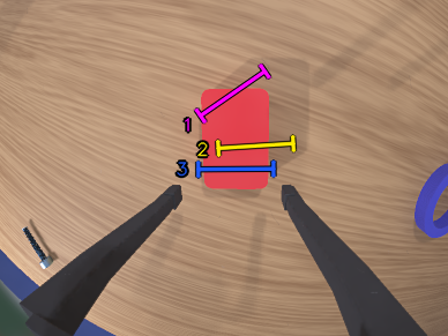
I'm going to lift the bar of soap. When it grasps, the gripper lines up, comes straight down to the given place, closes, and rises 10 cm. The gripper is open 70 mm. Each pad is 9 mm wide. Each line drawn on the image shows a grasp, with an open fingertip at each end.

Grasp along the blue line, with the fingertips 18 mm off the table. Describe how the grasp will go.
It's held firmly, and lifts cleanly.
